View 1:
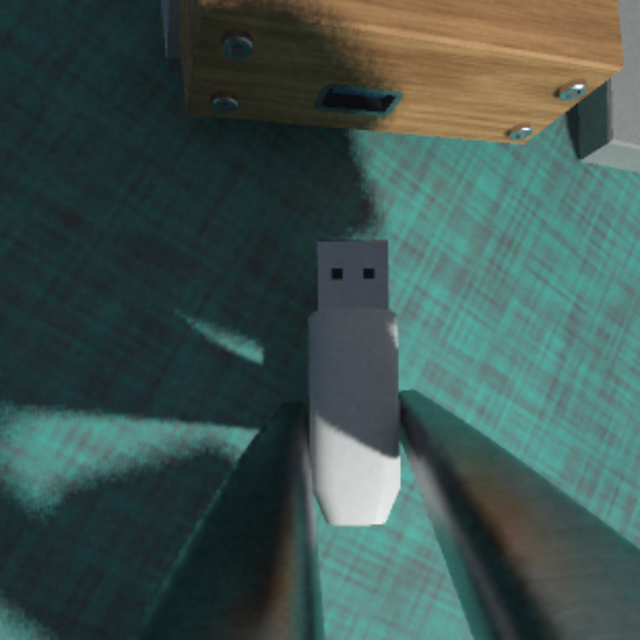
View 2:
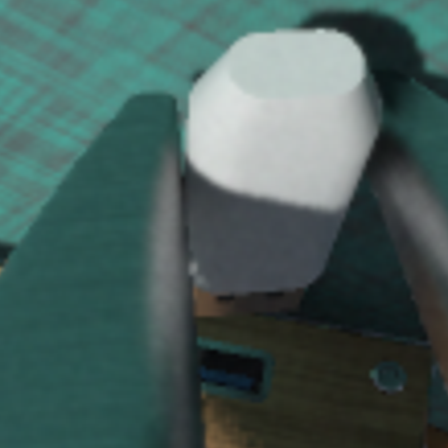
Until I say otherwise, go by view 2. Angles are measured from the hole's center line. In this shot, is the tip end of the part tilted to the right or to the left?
It's tilted to the left.
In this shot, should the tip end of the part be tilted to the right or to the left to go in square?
It should be tilted to the right.
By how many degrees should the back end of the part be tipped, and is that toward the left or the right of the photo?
5.2°, toward the left.
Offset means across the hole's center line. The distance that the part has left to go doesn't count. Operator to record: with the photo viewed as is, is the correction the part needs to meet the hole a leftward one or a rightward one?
Leftward
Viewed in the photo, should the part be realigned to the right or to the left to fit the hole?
Left
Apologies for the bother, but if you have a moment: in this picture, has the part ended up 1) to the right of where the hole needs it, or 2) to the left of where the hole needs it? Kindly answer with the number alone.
1
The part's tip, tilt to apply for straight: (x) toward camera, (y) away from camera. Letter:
x
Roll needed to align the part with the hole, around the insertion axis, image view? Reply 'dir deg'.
cw 17.7
